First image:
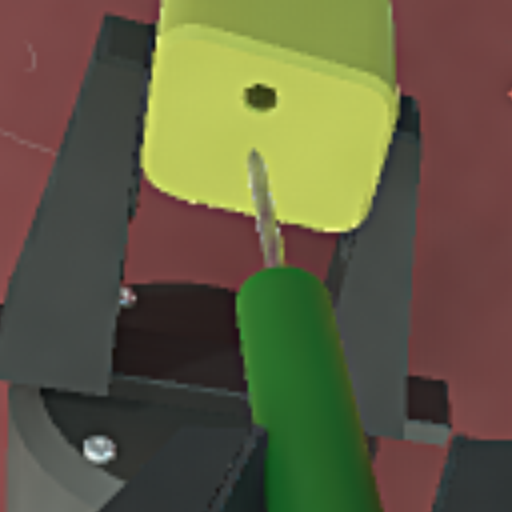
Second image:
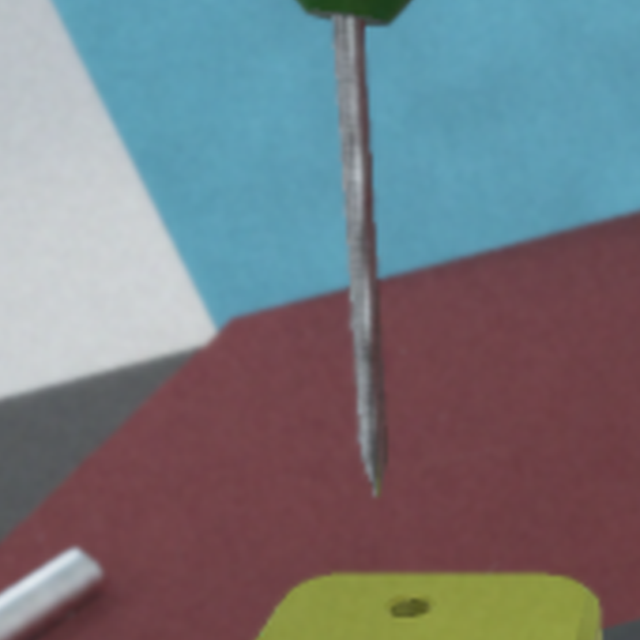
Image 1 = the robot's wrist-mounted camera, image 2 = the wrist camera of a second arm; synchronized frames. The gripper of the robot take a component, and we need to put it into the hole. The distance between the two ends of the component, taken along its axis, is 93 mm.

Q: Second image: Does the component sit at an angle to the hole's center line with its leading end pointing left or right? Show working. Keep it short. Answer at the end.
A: Leading end at (377, 496)
30 mm back along its center line: (352, 84)
If it were straight, that would be at (290, 82)
The difference has a component of 62.6 px right
At about 14.25 px/mm, that's 62.6 / 14.25 = 4.4 mm
Its rear end leans asin(4.4 / 30) = 8° that way, so its leading end points left
Answer: Left

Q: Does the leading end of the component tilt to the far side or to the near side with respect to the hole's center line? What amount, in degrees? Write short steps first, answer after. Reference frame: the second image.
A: If it were straight, the component would be seen about 68° from end-on
It's seen about 78° from end-on
Its rear end leans 78 - 68 = 10° to the far side, so its leading end points to the near side
Answer: 10° to the near side
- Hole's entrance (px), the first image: (261, 100)
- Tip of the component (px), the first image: (252, 149)
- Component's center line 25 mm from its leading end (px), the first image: (273, 252)
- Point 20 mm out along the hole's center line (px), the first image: (257, 195)
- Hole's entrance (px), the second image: (409, 605)
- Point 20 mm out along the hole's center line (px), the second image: (364, 387)
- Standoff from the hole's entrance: 10.8 mm
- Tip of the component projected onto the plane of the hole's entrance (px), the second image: (400, 606)
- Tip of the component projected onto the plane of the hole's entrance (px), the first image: (255, 99)
